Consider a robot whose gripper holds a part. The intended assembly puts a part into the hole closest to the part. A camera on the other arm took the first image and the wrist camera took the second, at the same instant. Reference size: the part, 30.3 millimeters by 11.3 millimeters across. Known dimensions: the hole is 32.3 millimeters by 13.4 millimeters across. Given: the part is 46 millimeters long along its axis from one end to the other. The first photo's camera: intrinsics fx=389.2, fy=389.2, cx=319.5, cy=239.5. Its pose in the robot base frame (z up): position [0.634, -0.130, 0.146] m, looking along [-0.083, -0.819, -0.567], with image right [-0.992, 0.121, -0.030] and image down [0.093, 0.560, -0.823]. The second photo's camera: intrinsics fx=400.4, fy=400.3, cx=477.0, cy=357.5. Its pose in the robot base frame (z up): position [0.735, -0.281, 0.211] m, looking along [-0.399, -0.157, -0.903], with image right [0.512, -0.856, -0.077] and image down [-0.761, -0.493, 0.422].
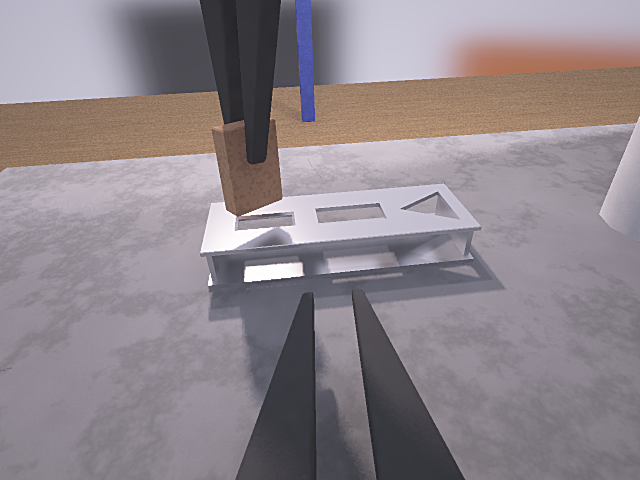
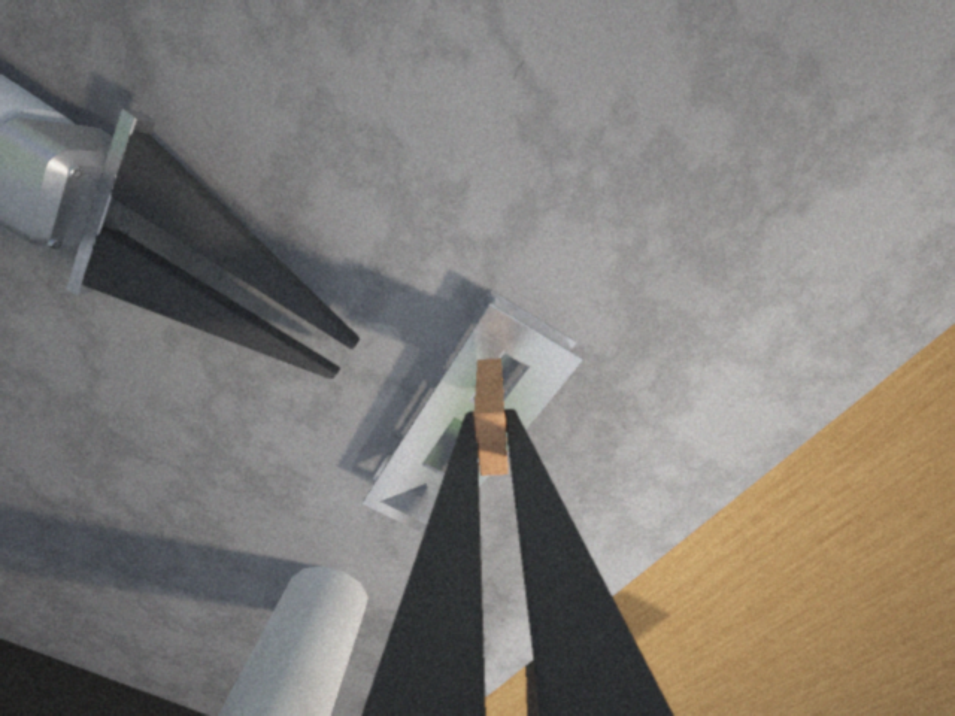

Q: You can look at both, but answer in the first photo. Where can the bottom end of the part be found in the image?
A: [255, 205]

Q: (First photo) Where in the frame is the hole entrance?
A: [265, 220]

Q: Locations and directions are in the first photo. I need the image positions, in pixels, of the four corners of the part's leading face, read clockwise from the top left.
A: [228, 211], [270, 194], [281, 199], [237, 217]

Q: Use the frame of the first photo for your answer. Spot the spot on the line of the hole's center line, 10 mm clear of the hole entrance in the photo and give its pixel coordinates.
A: [263, 206]

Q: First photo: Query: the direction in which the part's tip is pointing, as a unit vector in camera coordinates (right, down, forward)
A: [0.04, 0.85, 0.52]

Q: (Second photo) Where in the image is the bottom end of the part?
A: [491, 385]

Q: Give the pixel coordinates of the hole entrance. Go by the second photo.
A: [498, 383]

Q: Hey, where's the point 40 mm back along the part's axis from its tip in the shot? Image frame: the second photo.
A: [491, 437]

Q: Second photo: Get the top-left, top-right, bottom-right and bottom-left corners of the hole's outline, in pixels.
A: [504, 354], [526, 367], [493, 411], [472, 399]

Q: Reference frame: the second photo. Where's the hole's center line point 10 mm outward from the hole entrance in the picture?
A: [498, 393]

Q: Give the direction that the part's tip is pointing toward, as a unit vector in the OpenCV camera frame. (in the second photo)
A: [0.03, -0.45, 0.89]

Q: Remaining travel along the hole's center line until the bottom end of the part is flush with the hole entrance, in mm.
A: 14 mm

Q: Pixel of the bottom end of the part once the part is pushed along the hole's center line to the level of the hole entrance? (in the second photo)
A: [492, 372]

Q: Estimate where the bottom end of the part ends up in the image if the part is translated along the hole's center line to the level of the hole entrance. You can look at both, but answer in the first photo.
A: [258, 227]

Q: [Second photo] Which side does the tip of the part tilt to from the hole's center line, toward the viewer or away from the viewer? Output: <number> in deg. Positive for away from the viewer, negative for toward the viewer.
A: -2

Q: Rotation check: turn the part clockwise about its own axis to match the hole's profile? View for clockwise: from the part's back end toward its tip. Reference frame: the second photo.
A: yes

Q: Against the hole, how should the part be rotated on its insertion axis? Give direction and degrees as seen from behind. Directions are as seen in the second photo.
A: Clockwise 36°

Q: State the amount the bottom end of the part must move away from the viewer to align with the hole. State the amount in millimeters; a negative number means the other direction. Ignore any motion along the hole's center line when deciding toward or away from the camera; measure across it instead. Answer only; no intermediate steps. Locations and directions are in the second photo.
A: 6

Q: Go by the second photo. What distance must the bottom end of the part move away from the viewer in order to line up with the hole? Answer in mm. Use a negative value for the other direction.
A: 6

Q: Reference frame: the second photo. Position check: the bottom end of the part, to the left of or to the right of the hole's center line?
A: left

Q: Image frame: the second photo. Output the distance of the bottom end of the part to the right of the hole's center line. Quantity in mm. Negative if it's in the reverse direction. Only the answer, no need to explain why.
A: -4

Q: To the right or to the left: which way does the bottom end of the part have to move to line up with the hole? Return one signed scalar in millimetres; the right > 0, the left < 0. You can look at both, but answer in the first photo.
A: 4

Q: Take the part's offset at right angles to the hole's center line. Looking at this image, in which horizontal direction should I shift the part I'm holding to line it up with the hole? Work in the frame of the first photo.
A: To the right.
